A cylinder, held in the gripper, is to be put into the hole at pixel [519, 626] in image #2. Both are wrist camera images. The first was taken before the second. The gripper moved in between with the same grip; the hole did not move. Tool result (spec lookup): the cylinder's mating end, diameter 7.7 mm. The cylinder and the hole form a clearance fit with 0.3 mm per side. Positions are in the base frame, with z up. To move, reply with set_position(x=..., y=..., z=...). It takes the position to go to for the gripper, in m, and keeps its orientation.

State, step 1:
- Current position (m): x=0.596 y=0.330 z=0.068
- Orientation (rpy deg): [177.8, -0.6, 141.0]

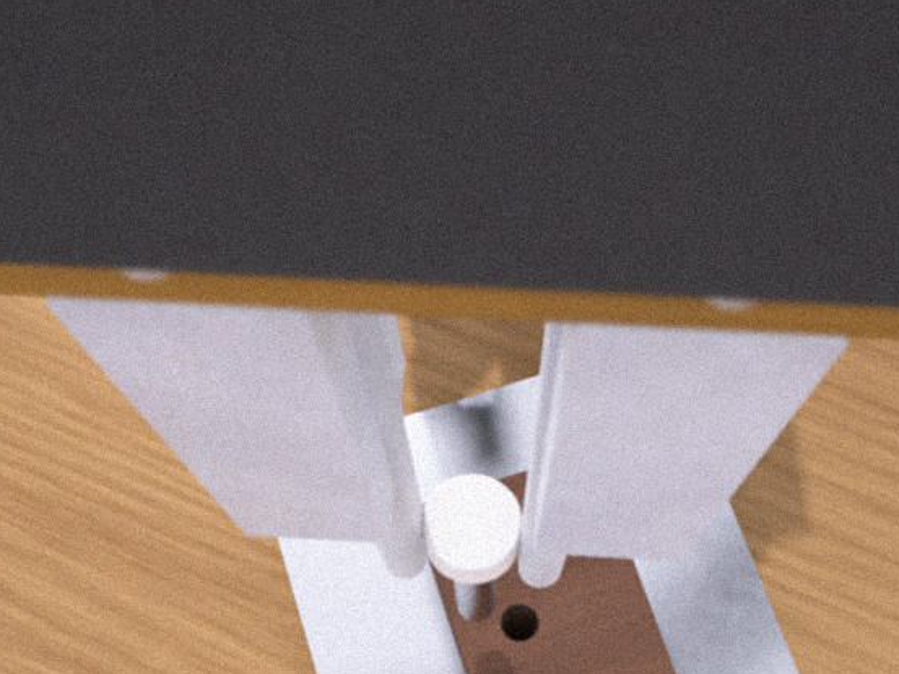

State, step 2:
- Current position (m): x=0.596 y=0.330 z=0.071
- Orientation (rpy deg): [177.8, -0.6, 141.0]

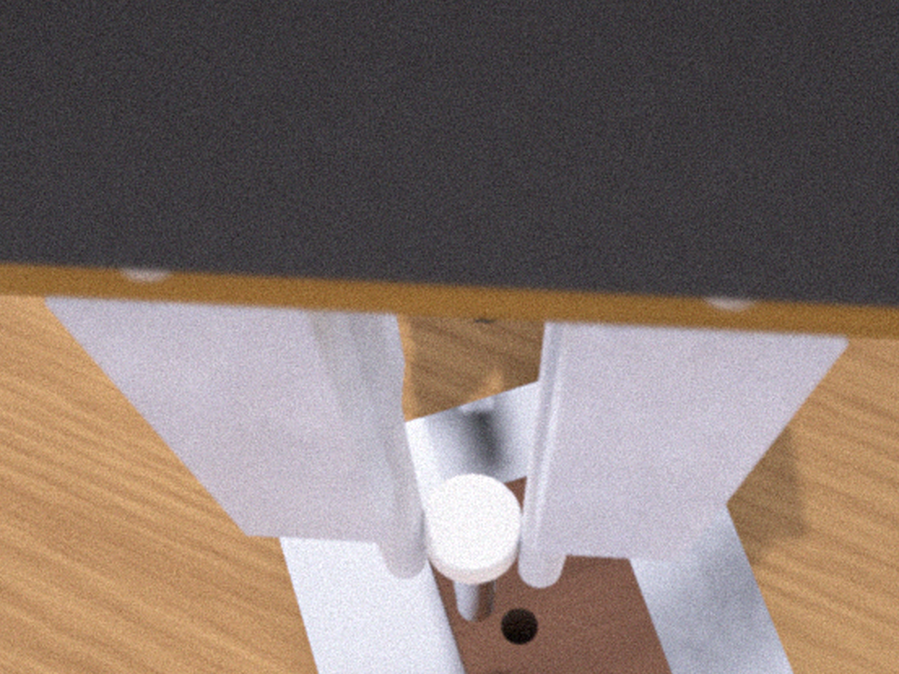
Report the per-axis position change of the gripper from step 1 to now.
x=0.000 y=0.000 z=0.003

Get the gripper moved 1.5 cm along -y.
set_position(x=0.596, y=0.315, z=0.071)

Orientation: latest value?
[177.8, -0.6, 141.0]
